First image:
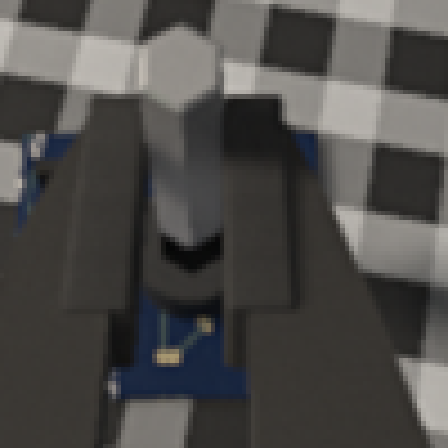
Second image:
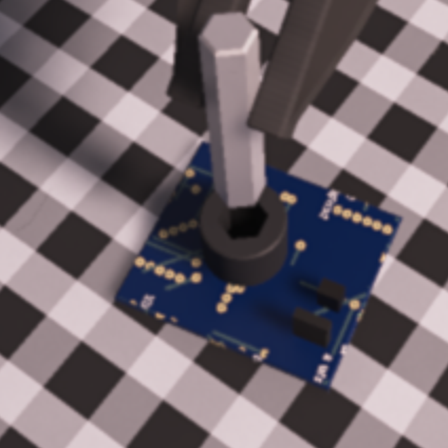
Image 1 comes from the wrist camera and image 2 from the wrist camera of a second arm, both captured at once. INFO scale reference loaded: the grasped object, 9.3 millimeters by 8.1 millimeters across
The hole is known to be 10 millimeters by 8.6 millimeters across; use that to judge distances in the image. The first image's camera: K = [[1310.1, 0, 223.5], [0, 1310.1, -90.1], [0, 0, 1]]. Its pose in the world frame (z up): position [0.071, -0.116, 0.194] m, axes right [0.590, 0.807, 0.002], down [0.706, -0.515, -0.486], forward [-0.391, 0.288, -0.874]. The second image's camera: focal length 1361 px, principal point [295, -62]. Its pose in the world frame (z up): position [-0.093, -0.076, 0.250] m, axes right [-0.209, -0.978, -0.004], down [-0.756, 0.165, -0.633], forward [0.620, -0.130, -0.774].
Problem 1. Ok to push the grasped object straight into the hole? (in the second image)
Yes. It's lined up and straight, so push it straight in.
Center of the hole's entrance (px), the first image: [192, 239]
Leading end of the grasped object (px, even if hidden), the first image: [191, 213]
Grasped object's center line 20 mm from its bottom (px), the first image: [187, 164]
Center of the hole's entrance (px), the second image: [242, 217]
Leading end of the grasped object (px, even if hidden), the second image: [240, 188]
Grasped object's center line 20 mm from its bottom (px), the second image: [235, 131]
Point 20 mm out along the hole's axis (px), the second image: [239, 165]
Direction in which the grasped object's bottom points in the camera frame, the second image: [0.01, 0.63, 0.77]
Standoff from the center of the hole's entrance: 0.012 m
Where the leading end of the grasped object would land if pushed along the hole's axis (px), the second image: [242, 218]
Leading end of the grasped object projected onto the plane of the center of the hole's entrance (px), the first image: [192, 237]
